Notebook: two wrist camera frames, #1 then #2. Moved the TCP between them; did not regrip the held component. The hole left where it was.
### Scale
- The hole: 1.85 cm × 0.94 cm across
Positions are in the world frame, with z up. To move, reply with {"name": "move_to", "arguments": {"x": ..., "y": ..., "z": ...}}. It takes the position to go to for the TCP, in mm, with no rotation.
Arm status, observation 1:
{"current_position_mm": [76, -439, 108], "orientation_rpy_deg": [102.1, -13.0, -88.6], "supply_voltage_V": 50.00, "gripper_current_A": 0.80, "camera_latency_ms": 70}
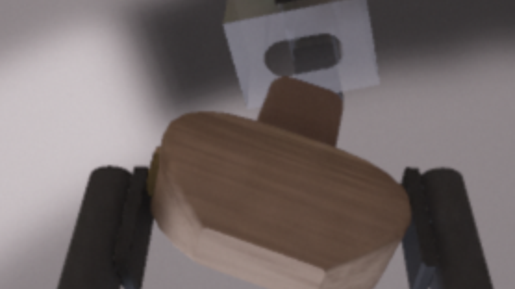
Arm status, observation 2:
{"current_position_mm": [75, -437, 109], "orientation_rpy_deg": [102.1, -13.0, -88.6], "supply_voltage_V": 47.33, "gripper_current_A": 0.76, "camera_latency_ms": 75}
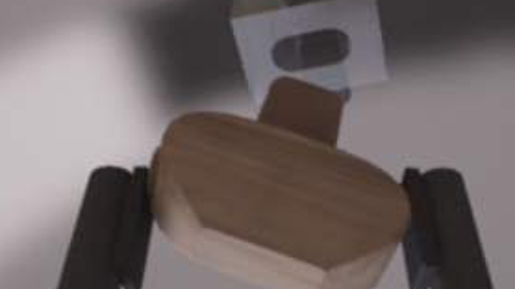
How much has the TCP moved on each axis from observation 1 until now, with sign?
[-1, 2, 1]
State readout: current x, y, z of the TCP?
[75, -437, 109]
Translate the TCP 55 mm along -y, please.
{"name": "move_to", "arguments": {"x": 75, "y": -492, "z": 109}}
